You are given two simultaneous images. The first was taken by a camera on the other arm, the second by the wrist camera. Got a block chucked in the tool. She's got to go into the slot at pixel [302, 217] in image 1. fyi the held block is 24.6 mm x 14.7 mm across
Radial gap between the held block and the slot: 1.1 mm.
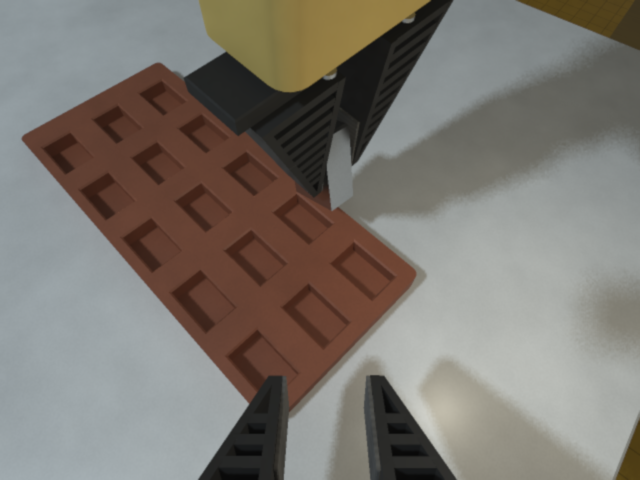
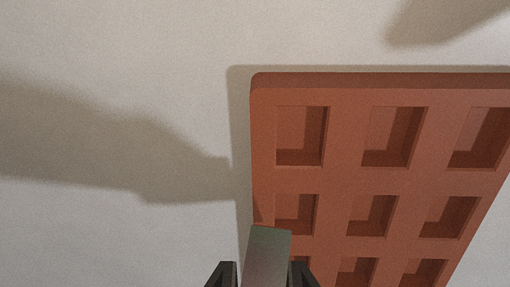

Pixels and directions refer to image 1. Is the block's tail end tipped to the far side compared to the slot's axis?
Yes
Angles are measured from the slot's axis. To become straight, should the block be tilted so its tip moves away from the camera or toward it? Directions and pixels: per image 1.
It should be tilted so its tip moves away from the camera.
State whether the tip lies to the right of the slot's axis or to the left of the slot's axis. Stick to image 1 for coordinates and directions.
Right
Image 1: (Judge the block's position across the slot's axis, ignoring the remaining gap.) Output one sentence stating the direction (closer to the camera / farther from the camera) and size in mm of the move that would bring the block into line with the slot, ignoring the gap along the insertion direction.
Move it 2.4 mm closer to the camera.
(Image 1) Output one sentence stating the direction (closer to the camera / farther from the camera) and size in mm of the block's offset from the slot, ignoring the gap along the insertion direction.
The block is 2.4 mm farther from the camera.
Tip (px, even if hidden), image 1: (324, 195)
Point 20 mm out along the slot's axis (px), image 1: (301, 194)
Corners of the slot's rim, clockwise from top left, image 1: (273, 211), (296, 192), (332, 222), (308, 243)
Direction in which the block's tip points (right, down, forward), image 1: [0.11, 0.72, 0.69]
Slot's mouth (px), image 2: (294, 216)
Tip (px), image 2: (272, 237)
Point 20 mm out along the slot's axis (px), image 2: (296, 257)
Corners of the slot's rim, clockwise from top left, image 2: (275, 194), (317, 195), (311, 237), (274, 236)
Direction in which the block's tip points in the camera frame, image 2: [0.16, -0.81, 0.56]
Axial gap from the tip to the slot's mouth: 15.6 mm
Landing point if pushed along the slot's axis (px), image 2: (272, 207)
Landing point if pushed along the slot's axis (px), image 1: (323, 213)
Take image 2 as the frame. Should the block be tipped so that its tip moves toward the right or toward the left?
Its tip should move toward the left.
